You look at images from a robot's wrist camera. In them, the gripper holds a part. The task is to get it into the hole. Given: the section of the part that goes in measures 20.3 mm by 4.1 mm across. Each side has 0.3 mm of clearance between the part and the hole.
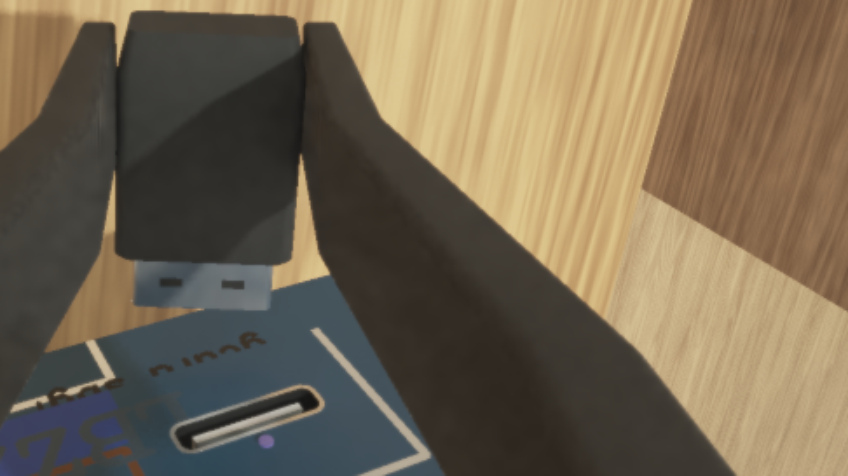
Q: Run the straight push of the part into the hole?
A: Not yet. Tilt the part's back end 2° left, pivoting on its tip. Roll it 25° counterclockwise, as seen from its back end. Move the part 6.9 mm right and 14.4 mm to the near side. Then guide it straight in.
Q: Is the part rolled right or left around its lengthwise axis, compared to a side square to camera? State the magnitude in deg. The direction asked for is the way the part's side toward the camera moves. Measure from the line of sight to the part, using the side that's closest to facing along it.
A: Right, 1°
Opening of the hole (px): (248, 417)
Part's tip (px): (200, 301)
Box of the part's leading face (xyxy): [131, 291, 270, 311]
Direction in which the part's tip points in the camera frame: [-0.04, 0.93, 0.36]
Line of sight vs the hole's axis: 49°
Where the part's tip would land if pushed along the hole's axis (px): (201, 350)
